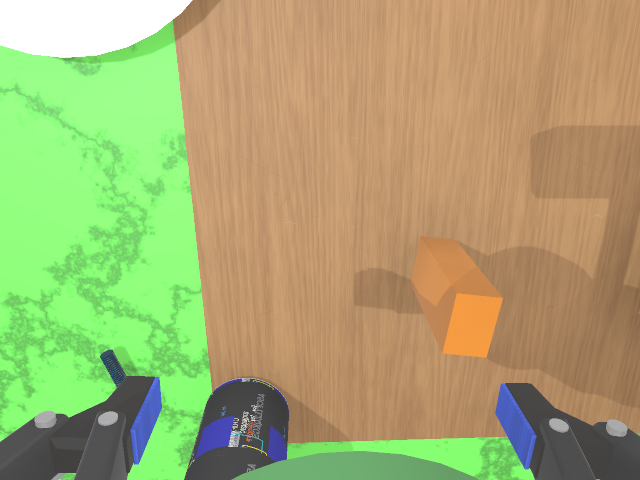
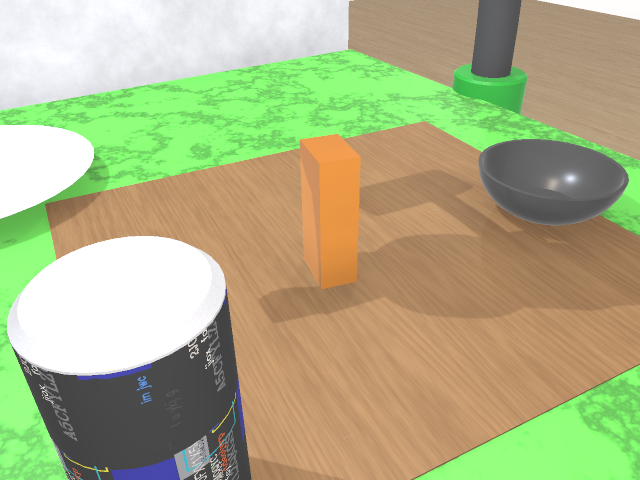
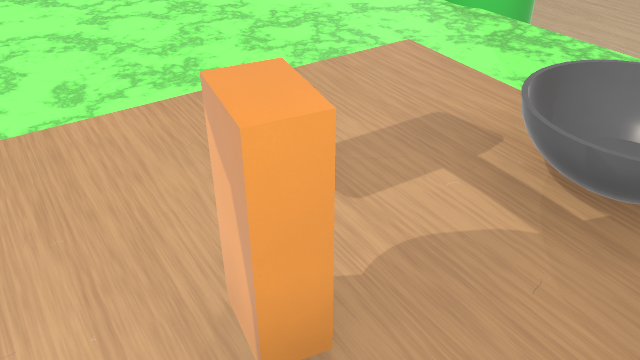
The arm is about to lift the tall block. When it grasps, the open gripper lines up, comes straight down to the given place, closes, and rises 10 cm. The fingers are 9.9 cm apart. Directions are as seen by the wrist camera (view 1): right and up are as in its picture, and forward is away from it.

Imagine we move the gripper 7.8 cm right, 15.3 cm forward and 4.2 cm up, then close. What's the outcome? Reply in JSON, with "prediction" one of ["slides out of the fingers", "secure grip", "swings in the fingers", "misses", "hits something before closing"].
{"prediction": "misses"}

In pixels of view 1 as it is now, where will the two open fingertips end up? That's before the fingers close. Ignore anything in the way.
(373, 243) and (536, 248)

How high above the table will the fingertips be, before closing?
5.2 cm

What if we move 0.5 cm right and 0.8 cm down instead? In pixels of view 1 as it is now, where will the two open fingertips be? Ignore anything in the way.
(177, 421) and (513, 426)

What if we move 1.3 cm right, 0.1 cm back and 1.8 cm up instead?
(203, 329) and (541, 336)

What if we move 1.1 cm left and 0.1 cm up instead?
(123, 388) and (461, 393)

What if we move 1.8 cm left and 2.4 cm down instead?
(100, 474) and (437, 477)

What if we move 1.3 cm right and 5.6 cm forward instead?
(237, 349) and (479, 354)

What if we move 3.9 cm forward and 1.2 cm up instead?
(194, 327) and (460, 333)
